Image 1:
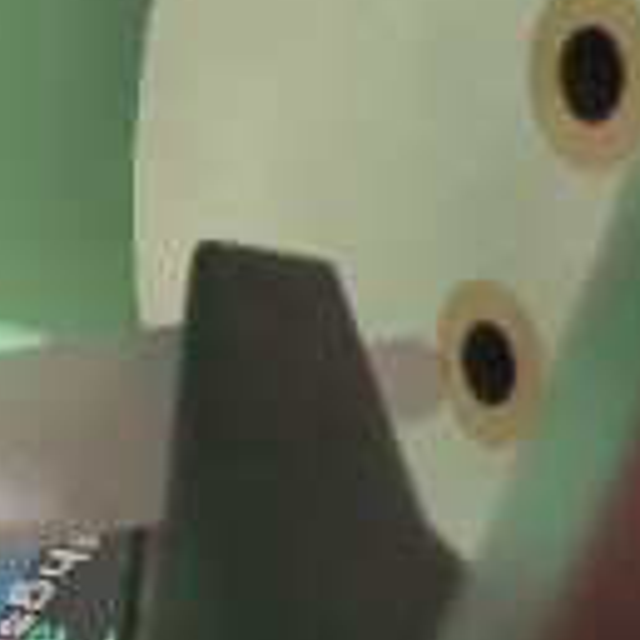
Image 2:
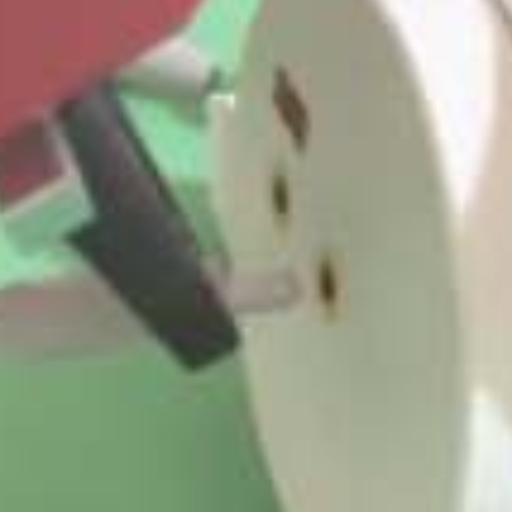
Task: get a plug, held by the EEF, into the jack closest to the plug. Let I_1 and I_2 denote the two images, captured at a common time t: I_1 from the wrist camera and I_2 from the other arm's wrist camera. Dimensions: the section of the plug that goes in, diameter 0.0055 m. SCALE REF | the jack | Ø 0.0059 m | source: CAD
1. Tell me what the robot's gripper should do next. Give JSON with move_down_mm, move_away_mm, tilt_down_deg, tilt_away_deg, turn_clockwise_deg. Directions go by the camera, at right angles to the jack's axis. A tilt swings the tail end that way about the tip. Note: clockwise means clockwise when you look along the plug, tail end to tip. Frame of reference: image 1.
{"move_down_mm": 0.0, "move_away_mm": 0.0, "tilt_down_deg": 1, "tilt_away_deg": 1, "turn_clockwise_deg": 0}
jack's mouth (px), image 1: (488, 364)
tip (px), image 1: (429, 375)
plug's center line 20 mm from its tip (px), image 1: (170, 422)
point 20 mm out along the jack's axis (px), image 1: (238, 414)
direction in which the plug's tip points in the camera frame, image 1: [0.86, -0.18, 0.48]
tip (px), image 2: (294, 288)
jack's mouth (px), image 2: (327, 284)
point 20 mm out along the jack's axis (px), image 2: (192, 302)
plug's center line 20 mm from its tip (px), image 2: (157, 305)
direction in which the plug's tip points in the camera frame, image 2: [0.97, -0.15, 0.19]
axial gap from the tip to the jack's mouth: 5 mm
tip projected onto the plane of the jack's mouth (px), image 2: (327, 284)
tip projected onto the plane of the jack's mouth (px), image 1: (488, 364)
